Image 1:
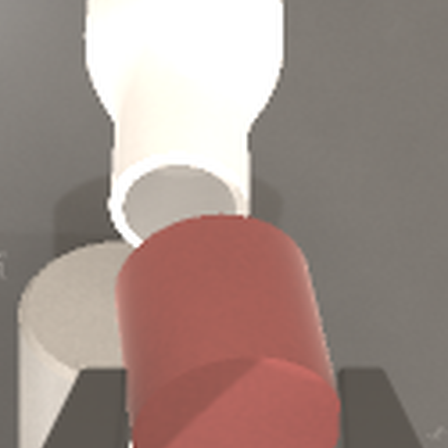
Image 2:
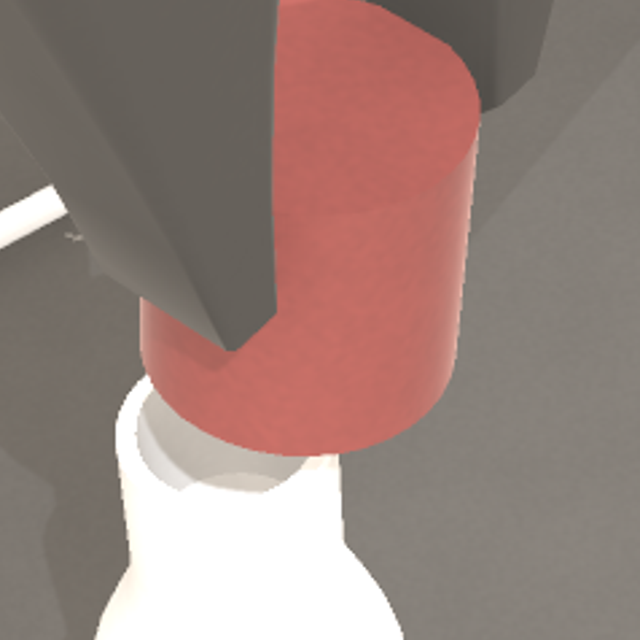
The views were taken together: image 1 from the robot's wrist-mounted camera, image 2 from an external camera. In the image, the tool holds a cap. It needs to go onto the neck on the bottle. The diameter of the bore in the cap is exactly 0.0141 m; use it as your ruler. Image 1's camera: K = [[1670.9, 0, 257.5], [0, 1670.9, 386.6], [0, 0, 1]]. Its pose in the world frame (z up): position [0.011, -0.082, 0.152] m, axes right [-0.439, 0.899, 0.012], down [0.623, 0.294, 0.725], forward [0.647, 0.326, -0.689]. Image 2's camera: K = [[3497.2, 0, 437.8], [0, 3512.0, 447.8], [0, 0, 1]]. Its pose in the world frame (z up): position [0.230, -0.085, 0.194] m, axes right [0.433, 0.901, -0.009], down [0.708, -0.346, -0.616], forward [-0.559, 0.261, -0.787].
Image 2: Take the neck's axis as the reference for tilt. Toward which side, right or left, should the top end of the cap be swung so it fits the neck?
left
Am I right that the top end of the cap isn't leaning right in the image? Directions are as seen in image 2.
No
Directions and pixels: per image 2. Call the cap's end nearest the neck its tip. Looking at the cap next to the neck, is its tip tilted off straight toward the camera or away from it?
Its tip is tilted off toward the camera.
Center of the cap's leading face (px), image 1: [211, 287]
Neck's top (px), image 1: [179, 209]
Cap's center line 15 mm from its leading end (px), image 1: [232, 402]
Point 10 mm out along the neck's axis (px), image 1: [177, 280]
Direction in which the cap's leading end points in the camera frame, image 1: [-0.14, -0.72, 0.68]
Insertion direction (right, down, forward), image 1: [-0.01, -0.72, 0.69]
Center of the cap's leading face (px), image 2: [297, 345]
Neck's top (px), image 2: [226, 427]
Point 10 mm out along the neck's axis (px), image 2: [216, 319]
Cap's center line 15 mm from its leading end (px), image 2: [309, 150]
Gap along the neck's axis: 7 mm
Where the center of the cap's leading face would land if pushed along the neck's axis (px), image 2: [302, 423]
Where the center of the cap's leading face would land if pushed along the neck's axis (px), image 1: [212, 236]
